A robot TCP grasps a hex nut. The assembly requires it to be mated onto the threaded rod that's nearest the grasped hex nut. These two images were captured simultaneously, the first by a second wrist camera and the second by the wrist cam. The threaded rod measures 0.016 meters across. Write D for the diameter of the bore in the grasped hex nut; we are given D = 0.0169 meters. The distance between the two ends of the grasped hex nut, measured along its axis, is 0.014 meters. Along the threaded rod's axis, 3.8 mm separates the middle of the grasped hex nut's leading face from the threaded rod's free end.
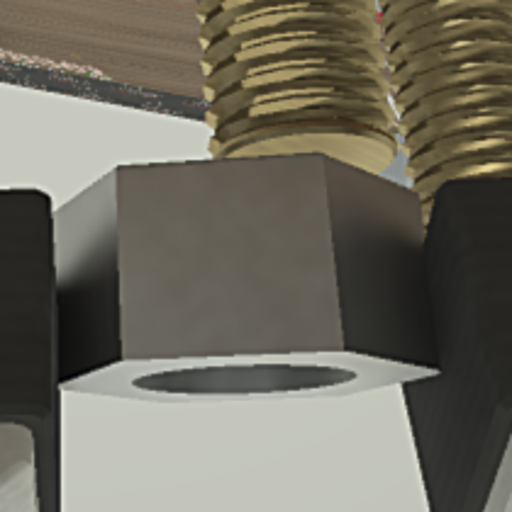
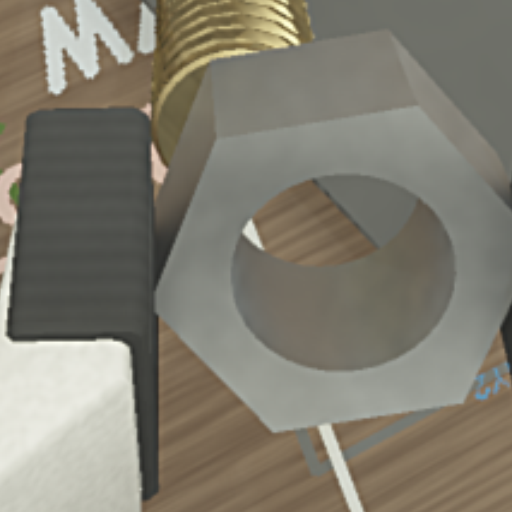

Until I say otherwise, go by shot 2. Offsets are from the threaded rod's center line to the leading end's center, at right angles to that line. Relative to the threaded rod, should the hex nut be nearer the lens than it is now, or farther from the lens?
Nearer
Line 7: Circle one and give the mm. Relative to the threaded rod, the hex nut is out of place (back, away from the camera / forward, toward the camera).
Back, away from the camera, 3 mm
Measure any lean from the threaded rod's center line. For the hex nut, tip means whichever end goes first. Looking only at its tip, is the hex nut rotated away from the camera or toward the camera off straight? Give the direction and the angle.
Away from the camera, 4°
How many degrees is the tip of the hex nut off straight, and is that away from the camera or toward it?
4°, away from the camera
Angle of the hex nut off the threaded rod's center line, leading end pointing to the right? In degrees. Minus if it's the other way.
-1
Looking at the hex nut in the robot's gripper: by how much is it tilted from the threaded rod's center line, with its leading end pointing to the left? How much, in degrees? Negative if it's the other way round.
1
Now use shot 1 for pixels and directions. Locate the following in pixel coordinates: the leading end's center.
[229, 201]
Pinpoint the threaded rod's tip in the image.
[304, 164]
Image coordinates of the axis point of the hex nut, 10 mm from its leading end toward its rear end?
[239, 330]
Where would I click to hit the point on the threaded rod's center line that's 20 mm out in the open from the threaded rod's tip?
[336, 418]
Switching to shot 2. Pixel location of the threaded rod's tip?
[240, 130]
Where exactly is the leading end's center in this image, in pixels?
[322, 179]
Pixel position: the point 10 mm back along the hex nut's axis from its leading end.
[337, 247]
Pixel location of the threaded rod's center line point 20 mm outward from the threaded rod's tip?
[252, 280]
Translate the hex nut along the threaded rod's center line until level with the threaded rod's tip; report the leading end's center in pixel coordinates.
[317, 154]
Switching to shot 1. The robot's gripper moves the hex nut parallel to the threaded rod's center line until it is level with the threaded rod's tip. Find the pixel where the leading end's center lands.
[225, 156]
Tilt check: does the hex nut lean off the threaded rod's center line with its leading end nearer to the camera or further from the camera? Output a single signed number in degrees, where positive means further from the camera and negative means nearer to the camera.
-4
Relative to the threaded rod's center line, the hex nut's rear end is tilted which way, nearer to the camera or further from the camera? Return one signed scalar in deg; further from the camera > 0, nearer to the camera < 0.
4
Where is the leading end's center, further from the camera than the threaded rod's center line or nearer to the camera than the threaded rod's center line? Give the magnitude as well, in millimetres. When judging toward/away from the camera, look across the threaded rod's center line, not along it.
Nearer, 4 mm
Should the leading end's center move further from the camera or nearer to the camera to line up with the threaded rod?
Further
